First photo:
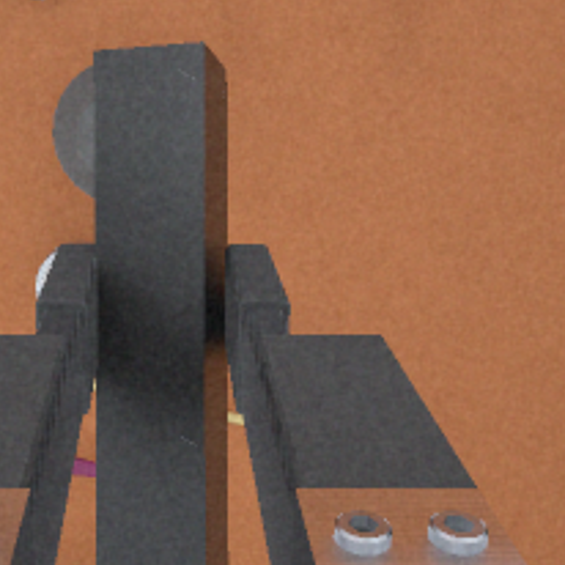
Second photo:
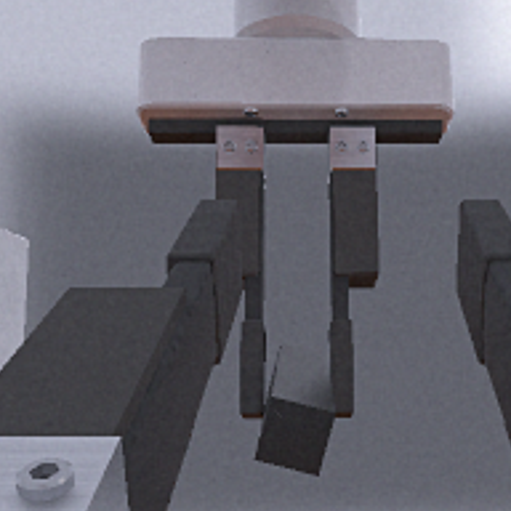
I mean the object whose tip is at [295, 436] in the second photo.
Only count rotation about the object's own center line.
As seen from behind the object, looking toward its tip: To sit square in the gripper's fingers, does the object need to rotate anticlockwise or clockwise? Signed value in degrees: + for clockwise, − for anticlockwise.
16
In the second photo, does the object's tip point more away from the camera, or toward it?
toward
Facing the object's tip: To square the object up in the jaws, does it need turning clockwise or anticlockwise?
anticlockwise
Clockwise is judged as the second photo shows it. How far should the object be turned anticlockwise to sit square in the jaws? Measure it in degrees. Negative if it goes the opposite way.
16
